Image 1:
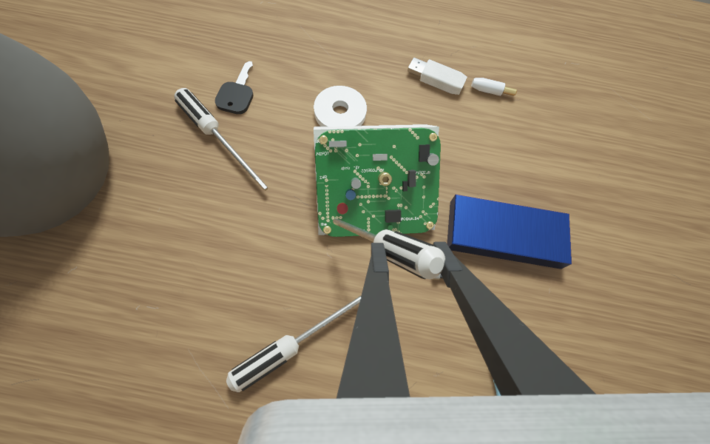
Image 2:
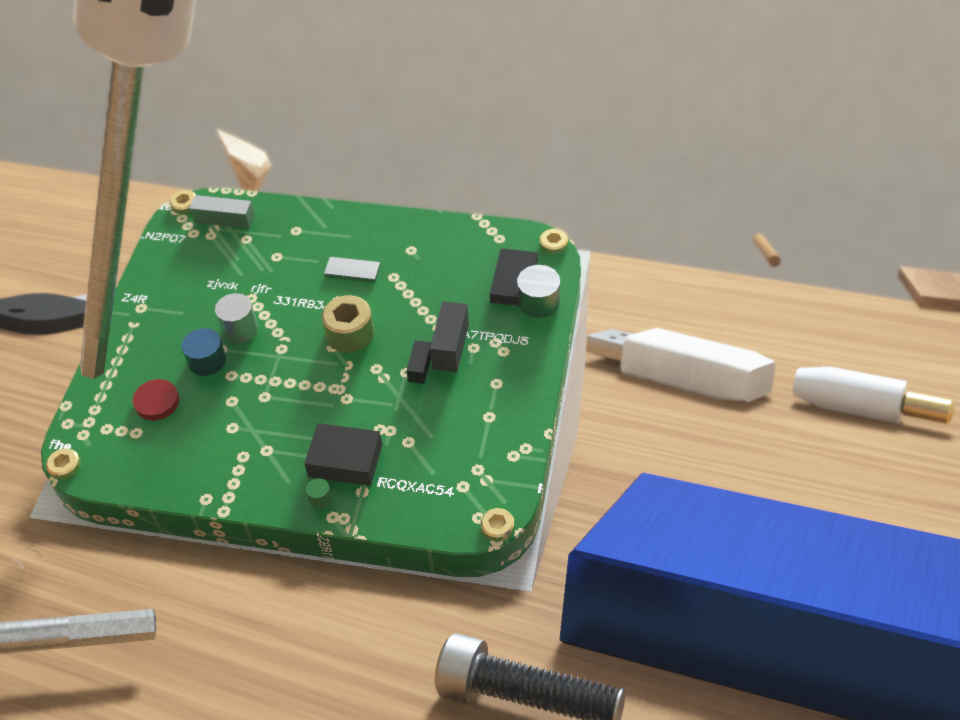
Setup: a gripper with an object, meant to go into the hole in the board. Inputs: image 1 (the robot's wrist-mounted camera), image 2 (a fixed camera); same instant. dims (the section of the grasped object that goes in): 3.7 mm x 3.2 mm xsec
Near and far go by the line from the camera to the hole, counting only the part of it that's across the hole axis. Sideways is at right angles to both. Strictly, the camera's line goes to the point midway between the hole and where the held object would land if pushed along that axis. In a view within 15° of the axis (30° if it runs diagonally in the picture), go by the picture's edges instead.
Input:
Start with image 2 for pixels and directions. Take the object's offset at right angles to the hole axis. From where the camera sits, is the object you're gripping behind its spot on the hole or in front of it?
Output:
In front

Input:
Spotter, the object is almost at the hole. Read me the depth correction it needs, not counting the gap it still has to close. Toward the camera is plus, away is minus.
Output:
-2.8 mm

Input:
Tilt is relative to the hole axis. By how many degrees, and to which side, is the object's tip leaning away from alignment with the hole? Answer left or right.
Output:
19 degrees, left

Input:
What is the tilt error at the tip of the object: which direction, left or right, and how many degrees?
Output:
Left, 19°

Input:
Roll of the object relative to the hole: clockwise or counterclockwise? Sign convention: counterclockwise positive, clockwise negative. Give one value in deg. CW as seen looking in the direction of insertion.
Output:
0

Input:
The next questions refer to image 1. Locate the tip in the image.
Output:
(335, 221)

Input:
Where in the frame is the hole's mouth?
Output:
(385, 179)

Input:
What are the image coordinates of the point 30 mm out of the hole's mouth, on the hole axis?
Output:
(394, 189)

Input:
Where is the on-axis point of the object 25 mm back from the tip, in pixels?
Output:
(351, 228)

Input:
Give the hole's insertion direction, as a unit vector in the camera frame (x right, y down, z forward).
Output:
[-0.09, -0.28, 0.96]

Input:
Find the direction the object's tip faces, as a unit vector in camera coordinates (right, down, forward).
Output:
[-0.42, -0.16, 0.90]

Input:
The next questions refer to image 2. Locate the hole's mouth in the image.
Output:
(345, 312)

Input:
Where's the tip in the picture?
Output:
(91, 370)

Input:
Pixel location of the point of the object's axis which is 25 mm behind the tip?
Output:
(104, 259)

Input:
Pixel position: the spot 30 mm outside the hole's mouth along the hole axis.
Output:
(319, 178)

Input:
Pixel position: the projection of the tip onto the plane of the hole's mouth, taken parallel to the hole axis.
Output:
(106, 401)

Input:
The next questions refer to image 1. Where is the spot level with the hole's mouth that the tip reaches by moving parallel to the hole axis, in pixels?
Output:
(334, 217)
